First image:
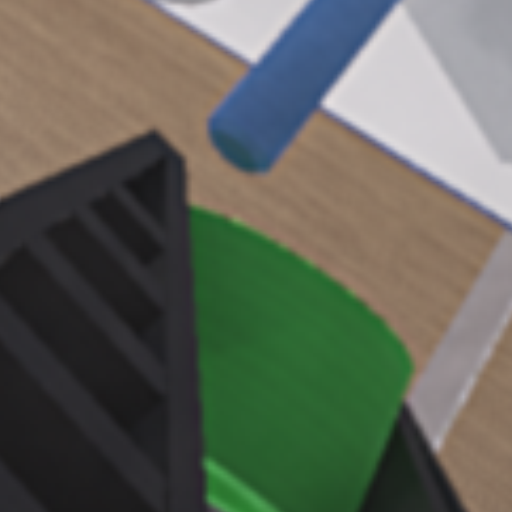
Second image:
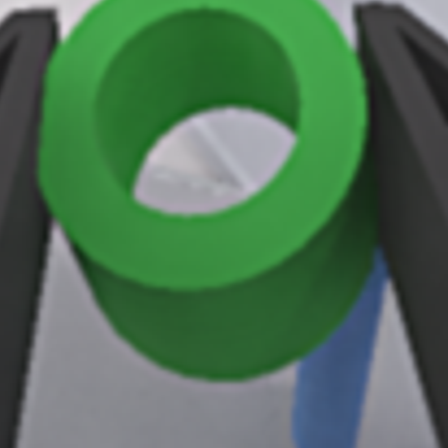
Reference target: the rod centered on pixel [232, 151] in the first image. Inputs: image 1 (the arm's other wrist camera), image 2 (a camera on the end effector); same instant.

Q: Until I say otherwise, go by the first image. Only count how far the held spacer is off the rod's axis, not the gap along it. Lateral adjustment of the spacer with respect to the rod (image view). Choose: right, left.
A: Left
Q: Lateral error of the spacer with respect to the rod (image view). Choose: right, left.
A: Right
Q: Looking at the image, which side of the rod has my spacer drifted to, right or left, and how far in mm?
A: Right, 12 mm
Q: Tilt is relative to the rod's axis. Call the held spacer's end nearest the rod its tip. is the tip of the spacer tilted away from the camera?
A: no
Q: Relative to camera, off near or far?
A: Far
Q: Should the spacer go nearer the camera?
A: Yes
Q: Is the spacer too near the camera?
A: No
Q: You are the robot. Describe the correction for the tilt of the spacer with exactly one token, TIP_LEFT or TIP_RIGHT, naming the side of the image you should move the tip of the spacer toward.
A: TIP_RIGHT
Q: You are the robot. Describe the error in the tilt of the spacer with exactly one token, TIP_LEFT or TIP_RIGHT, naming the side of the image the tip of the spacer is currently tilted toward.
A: TIP_LEFT
